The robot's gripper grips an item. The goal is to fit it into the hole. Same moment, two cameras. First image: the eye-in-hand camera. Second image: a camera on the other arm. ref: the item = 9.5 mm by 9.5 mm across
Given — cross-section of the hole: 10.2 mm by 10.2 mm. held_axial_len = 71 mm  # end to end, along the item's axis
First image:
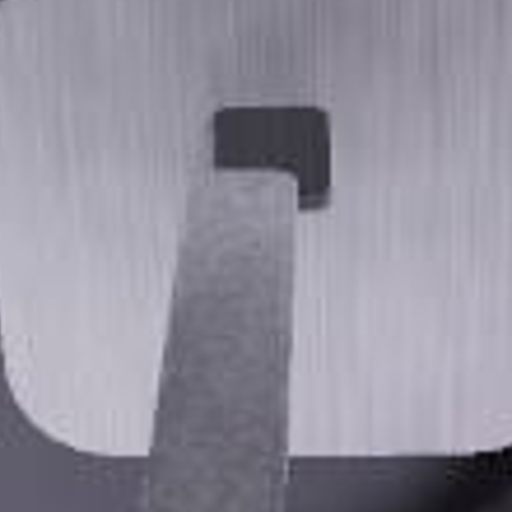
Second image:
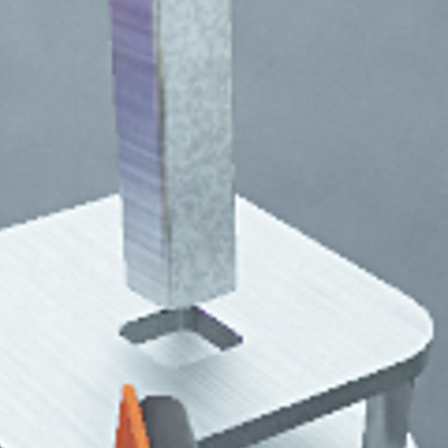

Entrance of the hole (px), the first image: (271,162)
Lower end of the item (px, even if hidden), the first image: (242,211)
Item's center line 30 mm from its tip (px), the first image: (222,444)
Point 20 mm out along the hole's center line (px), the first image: (260,277)
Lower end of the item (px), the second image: (181,291)
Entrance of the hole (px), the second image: (179,334)
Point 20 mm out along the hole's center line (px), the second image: (185,166)
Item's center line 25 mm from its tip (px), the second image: (171,69)
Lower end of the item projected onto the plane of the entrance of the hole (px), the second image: (180,315)
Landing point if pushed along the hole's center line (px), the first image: (244,194)

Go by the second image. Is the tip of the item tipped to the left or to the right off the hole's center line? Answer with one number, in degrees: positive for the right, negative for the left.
4

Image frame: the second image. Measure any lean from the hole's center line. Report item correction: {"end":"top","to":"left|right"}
{"end":"top","to":"right"}

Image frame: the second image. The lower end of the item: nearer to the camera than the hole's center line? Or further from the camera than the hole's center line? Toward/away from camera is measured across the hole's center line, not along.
Further

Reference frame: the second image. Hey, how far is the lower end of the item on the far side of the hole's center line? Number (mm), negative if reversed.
4

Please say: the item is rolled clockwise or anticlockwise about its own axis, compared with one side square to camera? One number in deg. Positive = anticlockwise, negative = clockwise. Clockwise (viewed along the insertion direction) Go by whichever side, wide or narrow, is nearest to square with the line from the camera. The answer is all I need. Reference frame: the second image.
33

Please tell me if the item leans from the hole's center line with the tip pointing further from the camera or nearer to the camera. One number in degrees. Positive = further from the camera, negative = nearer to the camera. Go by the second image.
-5

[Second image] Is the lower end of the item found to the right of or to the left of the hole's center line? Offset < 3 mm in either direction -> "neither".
neither
